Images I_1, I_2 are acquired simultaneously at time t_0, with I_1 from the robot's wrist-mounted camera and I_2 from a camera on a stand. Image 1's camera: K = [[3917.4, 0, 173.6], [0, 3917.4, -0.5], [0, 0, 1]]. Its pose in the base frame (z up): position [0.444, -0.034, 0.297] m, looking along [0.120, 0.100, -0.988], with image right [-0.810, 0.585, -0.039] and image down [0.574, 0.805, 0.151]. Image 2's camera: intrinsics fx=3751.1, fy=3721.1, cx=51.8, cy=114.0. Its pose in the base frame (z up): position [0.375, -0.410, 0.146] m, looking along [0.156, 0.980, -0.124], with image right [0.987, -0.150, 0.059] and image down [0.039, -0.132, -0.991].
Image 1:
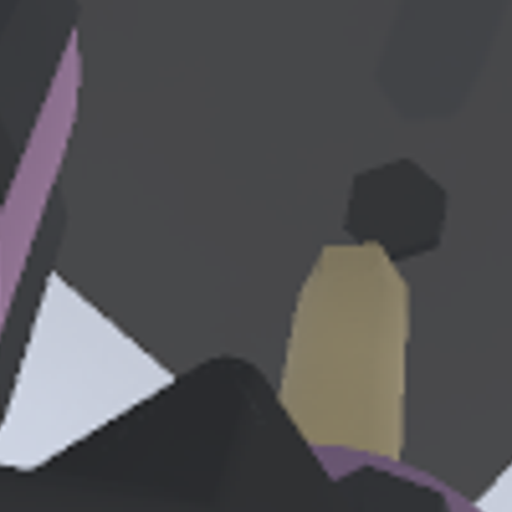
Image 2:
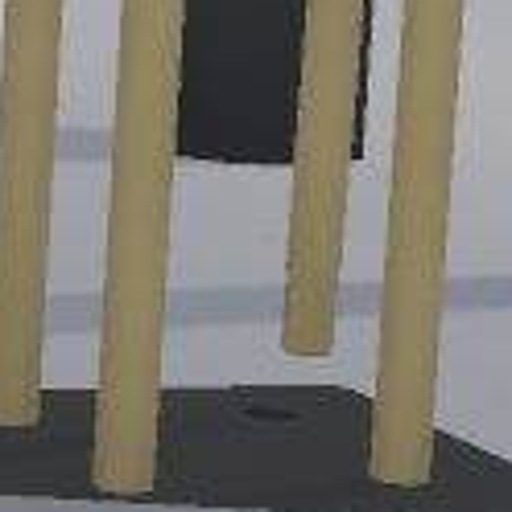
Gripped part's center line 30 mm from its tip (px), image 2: (327,100)
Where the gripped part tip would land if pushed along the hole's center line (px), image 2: (302,412)
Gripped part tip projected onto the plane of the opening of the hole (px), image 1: (353,263)

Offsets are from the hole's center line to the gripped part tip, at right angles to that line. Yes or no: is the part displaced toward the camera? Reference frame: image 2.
No
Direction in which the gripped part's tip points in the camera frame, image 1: [0.07, -0.12, 0.99]
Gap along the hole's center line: 7.3 mm
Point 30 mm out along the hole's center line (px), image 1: (406,324)

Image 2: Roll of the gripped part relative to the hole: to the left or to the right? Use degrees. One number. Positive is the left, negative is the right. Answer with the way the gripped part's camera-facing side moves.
16
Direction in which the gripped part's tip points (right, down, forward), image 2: [-0.07, 0.98, 0.17]
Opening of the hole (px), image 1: (396,211)
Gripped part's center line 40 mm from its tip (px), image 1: (336,441)

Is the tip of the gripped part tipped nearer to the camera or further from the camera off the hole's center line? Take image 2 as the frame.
Further

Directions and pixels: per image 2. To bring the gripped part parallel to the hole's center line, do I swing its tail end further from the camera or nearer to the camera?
Further
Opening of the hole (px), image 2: (270,413)
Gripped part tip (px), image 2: (306,351)
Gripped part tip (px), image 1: (354,289)

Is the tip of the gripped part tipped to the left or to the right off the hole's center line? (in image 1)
Right

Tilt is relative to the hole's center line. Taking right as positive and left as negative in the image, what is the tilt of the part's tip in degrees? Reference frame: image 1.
2°
